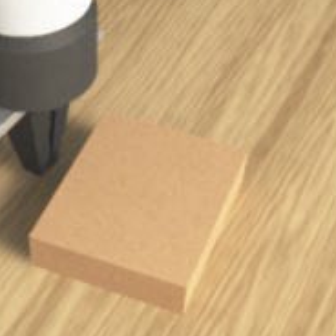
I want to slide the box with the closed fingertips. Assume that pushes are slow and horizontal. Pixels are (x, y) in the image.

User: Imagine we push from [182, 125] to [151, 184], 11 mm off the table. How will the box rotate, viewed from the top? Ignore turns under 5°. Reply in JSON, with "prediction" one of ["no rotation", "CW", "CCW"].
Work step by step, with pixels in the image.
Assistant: In the image, it goes mostly down.
The center of mass is at [142, 206].
The push's line passes through the center of mass.
Pushing down, through the center of mass, slides it with almost no turn.
Answer: {"prediction": "no rotation"}
